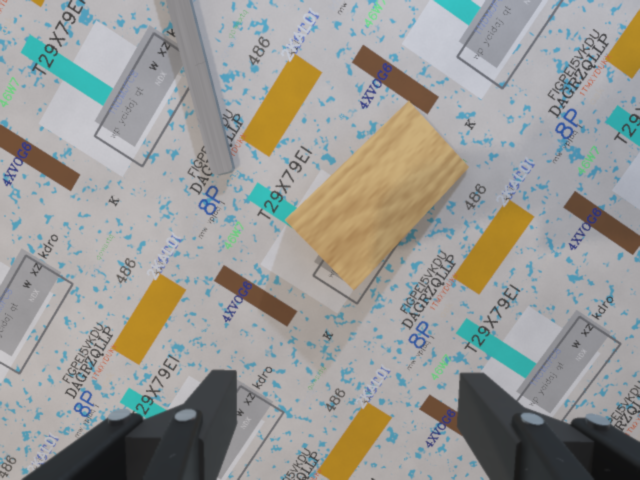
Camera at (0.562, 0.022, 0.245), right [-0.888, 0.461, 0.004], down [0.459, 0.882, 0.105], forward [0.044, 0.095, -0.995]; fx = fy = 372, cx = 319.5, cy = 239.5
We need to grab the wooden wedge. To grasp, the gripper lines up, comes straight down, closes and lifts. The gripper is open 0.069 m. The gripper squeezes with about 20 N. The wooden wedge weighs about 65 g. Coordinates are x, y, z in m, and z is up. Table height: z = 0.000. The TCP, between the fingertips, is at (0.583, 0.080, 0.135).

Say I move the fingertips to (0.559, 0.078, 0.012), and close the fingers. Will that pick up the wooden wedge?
No.

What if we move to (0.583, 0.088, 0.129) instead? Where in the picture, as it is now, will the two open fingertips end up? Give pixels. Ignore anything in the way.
(252, 408) and (461, 410)

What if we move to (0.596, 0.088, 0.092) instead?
(239, 374) and (399, 376)

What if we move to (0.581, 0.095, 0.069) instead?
(283, 351) and (424, 353)

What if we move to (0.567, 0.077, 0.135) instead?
(277, 366) and (500, 368)

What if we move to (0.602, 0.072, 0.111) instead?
(193, 367) and (377, 369)

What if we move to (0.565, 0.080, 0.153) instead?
(280, 406) and (546, 409)

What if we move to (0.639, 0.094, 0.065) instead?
(181, 397) and (317, 398)
